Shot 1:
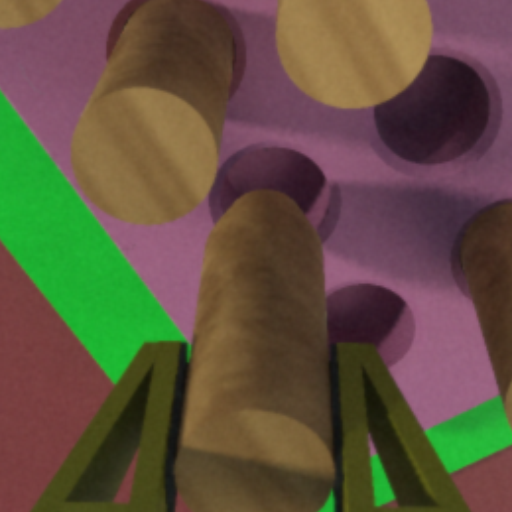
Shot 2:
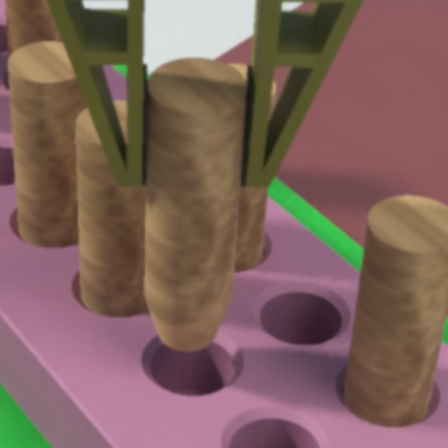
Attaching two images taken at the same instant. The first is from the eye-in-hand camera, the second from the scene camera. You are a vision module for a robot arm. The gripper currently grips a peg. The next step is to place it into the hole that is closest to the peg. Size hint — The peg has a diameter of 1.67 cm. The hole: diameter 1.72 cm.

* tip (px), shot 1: (265, 223)
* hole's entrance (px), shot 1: (275, 202)
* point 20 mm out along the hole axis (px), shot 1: (273, 261)
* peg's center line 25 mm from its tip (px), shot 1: (261, 312)
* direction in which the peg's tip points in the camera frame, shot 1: [0.03, -0.48, 0.88]
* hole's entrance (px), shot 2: (192, 360)
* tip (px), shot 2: (186, 331)
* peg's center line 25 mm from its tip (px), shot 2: (191, 232)
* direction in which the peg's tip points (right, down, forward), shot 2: [-0.03, 0.75, 0.66]
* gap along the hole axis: 7.7 mm
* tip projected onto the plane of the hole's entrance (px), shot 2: (185, 360)
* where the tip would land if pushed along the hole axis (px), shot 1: (266, 202)
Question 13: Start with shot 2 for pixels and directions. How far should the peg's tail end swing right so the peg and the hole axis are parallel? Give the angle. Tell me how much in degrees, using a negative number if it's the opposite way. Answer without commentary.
-0.3
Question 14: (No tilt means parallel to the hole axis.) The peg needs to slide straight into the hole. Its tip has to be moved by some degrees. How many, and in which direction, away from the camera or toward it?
2.5 degrees, toward the camera.
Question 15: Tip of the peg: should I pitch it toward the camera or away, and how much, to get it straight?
Toward, 2.5°
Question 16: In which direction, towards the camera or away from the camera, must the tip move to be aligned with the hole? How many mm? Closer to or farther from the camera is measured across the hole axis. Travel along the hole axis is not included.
0.1 mm away
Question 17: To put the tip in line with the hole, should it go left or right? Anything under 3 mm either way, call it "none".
none
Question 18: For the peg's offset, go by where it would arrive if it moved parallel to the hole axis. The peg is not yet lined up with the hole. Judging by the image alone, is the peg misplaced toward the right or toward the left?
Toward the left
